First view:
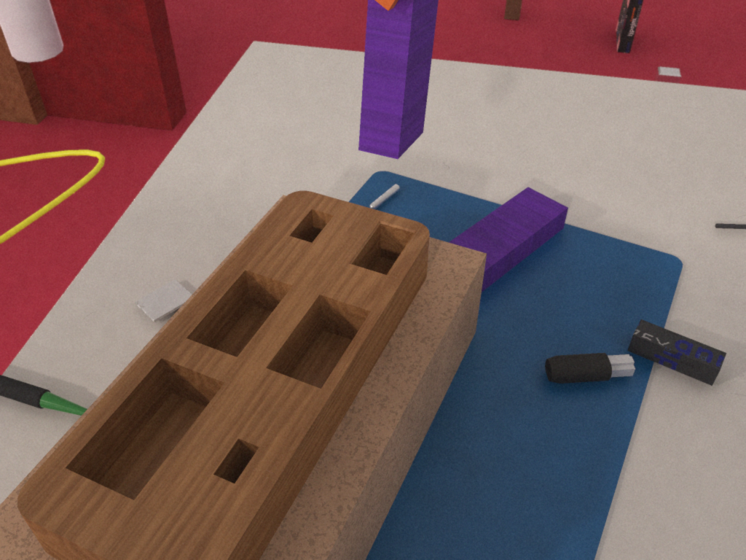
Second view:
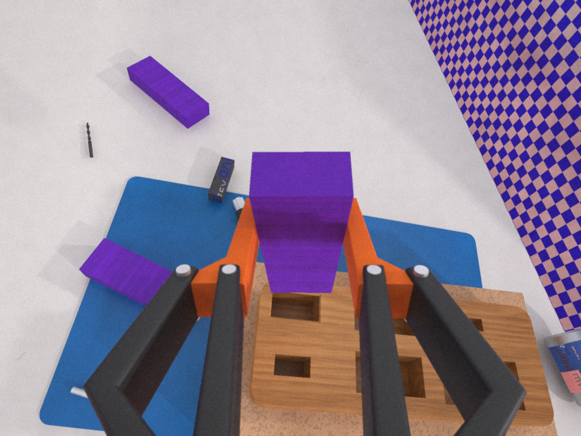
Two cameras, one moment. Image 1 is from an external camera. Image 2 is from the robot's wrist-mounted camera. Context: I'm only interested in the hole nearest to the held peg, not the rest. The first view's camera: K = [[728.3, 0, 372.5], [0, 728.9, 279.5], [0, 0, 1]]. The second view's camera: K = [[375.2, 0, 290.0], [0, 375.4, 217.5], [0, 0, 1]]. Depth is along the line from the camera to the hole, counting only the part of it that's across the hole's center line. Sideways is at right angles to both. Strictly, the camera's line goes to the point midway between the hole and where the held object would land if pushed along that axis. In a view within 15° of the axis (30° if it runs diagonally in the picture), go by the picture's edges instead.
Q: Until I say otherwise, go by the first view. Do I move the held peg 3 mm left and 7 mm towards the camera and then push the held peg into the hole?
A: No. Swing the held peg's top 4 deg left and 10 deg towards the camera, pivoting on its tip. Twist it 3 deg clockwise, as seen from its top. Then make that move, and slide it straight in.
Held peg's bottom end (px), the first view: (391, 141)
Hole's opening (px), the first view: (383, 246)
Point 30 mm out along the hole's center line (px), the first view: (384, 201)
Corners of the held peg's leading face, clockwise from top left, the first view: (358, 150), (386, 124), (423, 132), (397, 159)
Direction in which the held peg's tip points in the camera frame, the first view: [-0.07, 0.83, 0.55]
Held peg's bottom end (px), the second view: (301, 277)
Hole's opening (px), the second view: (295, 305)
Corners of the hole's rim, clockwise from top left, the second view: (272, 290), (319, 295), (319, 321), (270, 316)
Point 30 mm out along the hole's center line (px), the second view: (303, 294)
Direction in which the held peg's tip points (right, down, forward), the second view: [0.03, 0.48, 0.88]
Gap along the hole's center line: 61 mm
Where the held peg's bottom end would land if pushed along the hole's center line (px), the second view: (286, 304)
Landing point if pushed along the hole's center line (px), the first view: (389, 238)
